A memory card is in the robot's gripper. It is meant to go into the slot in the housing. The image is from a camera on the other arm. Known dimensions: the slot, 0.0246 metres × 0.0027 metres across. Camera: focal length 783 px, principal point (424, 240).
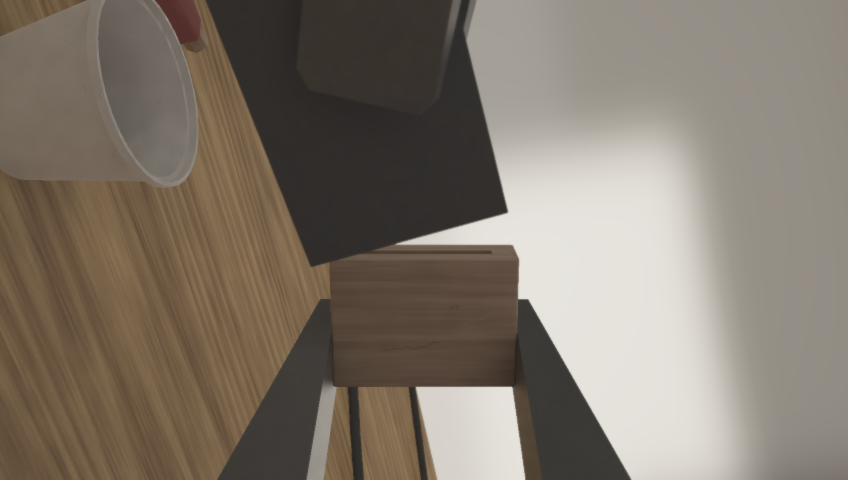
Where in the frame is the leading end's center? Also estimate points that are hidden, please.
(408, 237)
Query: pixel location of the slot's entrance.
(424, 252)
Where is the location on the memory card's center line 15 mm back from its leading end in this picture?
(371, 119)
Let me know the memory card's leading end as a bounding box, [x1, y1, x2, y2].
[310, 206, 509, 268]
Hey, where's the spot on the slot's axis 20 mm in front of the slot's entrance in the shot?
(424, 142)
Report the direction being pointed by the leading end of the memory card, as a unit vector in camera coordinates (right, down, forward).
[0.26, 0.85, 0.46]
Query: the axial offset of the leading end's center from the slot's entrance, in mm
14.7 mm
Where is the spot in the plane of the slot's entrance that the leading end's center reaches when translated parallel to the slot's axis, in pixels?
(409, 353)
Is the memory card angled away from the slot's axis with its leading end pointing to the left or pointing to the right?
right
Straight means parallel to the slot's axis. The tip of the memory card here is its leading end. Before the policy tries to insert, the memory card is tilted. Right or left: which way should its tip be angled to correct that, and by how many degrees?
Left, 15 degrees
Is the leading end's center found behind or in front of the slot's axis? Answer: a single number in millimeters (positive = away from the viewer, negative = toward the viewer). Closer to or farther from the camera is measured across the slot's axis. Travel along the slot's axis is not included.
-49.2
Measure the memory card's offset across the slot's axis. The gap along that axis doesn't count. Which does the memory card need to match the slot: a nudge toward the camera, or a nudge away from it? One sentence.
It needs a nudge away from the camera.
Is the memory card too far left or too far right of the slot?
left
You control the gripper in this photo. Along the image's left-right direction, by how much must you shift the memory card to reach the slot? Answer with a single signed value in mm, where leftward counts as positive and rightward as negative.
-2.2 mm
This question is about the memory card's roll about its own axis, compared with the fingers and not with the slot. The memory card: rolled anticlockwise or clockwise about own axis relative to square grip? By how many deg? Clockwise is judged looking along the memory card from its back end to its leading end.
anticlockwise, 9°
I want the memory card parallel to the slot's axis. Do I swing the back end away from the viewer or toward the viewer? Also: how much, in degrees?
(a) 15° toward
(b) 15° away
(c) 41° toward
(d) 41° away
b
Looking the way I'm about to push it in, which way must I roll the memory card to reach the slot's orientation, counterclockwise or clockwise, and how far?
Clockwise, 2°.
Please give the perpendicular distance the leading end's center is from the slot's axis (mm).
49.3 mm
